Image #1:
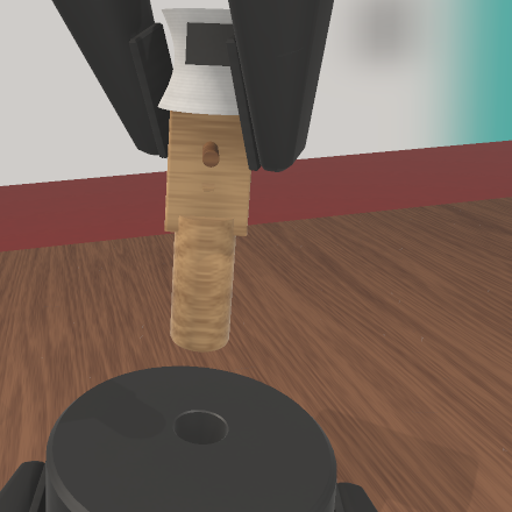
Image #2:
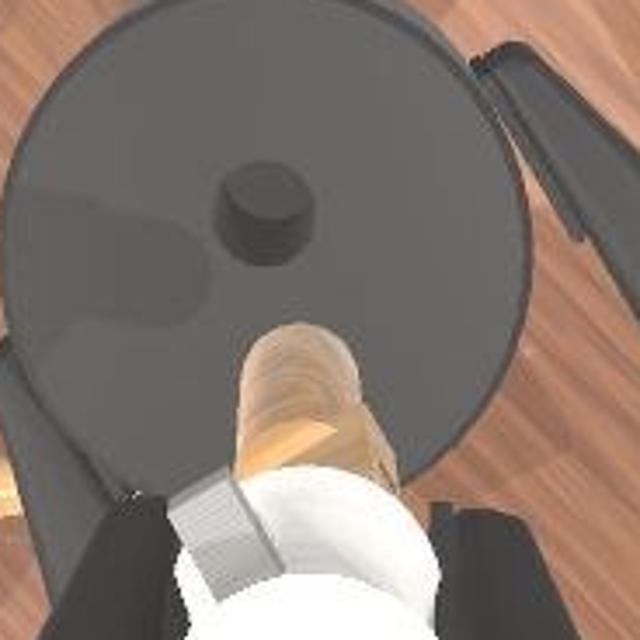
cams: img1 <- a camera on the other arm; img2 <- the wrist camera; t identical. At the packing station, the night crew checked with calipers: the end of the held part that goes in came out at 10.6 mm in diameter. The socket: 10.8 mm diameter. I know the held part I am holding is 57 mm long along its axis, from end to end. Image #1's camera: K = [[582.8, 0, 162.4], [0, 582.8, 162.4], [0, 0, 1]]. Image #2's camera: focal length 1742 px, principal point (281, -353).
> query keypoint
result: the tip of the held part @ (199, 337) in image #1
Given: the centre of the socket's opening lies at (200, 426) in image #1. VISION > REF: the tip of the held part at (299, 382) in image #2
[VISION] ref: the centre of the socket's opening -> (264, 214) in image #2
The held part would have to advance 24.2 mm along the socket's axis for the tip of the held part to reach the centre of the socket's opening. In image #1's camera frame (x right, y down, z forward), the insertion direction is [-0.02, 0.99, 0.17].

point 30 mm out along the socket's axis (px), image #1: (205, 286)
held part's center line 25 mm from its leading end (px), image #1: (206, 203)
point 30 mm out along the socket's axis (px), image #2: (250, 297)
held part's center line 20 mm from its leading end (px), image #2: (302, 473)
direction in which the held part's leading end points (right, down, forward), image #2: [0.00, 0.06, 1.00]
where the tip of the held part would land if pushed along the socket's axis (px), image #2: (304, 303)
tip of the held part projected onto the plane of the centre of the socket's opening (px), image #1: (194, 458)
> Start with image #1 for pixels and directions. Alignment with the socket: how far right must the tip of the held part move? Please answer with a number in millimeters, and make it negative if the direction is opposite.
1
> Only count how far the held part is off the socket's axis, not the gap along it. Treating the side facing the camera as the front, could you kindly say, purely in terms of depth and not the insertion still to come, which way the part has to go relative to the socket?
Toward the back
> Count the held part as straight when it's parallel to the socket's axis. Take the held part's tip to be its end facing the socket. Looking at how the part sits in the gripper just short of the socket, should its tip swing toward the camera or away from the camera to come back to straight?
Its tip should swing 2° toward the camera.
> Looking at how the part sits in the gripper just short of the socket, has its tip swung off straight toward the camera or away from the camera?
Its tip has swung 2° away from the camera.
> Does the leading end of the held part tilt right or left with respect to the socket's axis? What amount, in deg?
1° left
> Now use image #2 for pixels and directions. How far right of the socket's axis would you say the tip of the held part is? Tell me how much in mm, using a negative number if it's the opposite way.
4
